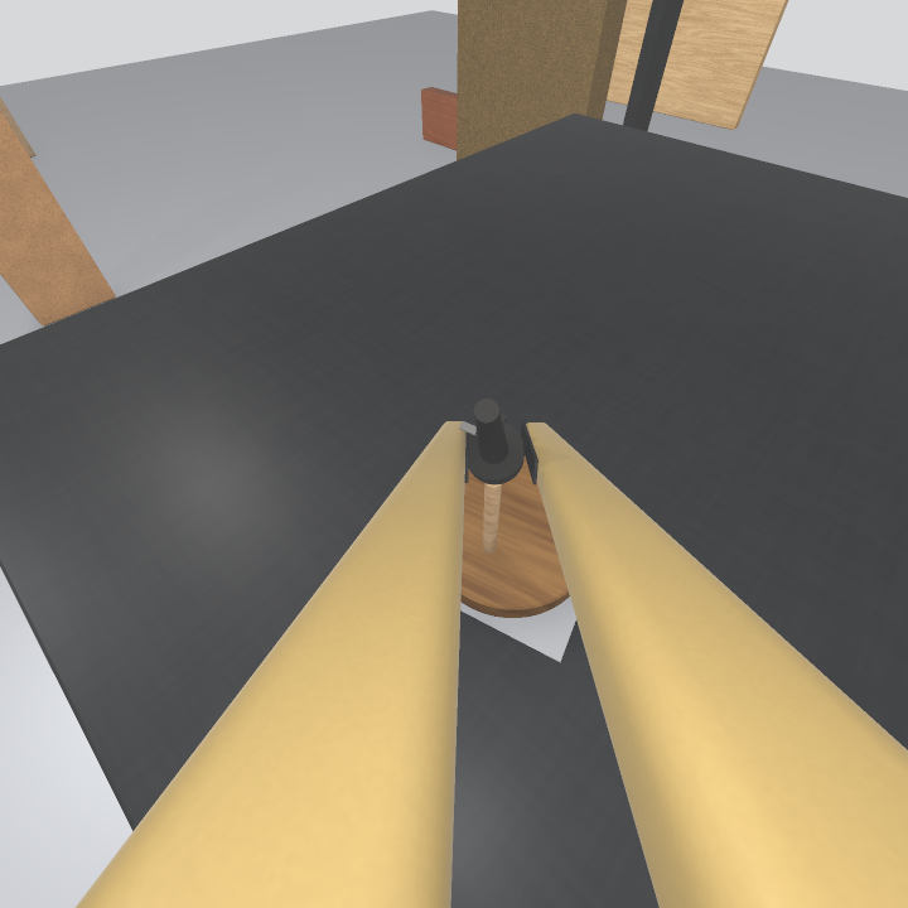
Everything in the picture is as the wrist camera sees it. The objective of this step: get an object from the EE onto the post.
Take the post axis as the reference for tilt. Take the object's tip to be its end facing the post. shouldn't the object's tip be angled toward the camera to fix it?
yes
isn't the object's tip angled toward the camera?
no
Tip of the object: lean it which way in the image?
Left
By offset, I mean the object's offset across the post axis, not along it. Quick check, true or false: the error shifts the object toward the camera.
True
